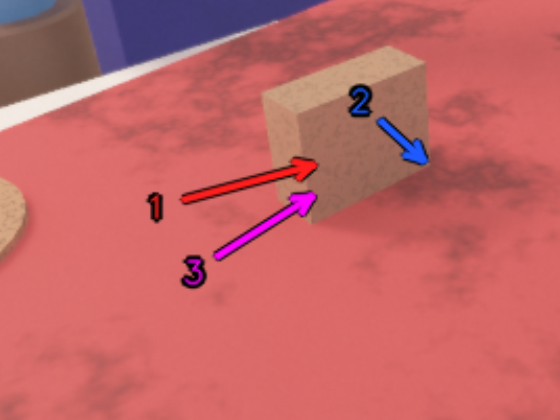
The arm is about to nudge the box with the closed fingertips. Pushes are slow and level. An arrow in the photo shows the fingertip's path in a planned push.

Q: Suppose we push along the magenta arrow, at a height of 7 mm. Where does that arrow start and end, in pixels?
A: From (217, 256) to (311, 196)

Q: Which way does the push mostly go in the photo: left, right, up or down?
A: right

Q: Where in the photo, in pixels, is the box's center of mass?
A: (351, 131)

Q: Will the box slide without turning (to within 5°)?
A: Yes.
